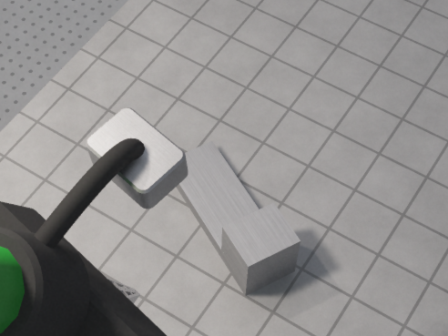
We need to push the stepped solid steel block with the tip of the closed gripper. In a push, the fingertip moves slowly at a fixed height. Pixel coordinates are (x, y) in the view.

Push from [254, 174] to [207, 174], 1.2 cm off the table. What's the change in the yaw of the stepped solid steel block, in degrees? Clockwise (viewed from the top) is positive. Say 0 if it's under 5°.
-19
